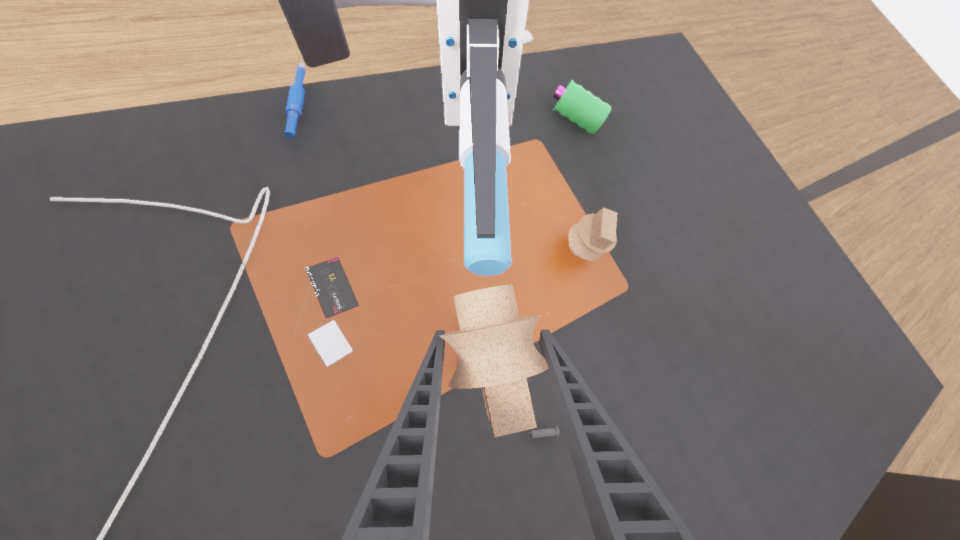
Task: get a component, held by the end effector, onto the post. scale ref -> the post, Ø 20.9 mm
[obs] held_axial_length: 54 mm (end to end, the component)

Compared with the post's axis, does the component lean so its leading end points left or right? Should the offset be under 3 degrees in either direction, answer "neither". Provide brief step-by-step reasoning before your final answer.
Leading end at [483, 290]
50 mm back along its center line: [507, 409]
If it were straight, that would be at [485, 416]
The difference has a component of 22.4 px right
At about 2.56 px/mm, that's 22.4 / 2.56 = 8.8 mm
Its rear end leans asin(8.8 / 50) = 10° that way, so its leading end points left
So: Left
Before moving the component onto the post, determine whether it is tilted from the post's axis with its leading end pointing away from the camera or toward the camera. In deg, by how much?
Toward, 18 degrees
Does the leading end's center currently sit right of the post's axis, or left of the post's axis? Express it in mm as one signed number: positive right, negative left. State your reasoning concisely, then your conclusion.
Leading end at [483, 290], post at [487, 268]
Gap along the axis ≈ 10.6 mm
Pushed straight on, it lands at [482, 268]
Its miss has a component of 5.3 px left
Scale that way ≈ 2.27 px/mm
Offset = 5.3 / 2.27 = 2.3 mm
So: -2.3
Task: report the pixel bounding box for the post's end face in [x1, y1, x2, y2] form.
[468, 259, 507, 275]
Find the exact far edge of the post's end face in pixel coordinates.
[488, 275]
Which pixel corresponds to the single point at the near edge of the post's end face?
[487, 259]
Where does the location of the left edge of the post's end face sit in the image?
[468, 268]
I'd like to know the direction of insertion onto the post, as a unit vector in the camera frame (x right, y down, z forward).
[-0.02, -0.91, 0.42]
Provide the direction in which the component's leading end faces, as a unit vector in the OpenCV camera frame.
[-0.20, -0.97, 0.11]
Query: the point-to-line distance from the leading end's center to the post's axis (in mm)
2.3 mm
